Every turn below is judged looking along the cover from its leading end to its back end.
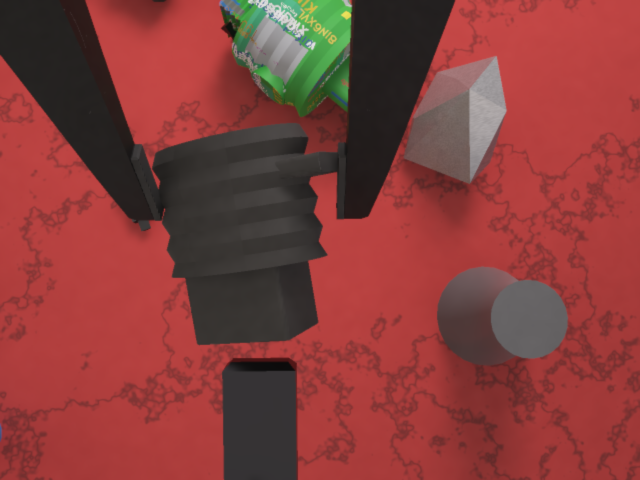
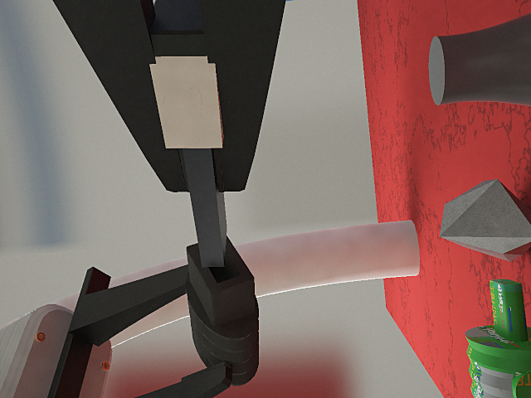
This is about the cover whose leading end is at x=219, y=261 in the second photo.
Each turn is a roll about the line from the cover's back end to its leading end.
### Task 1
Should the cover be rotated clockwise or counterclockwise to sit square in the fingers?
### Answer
clockwise
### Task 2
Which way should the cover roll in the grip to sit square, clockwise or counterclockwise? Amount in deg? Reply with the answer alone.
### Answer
clockwise, 25.9°
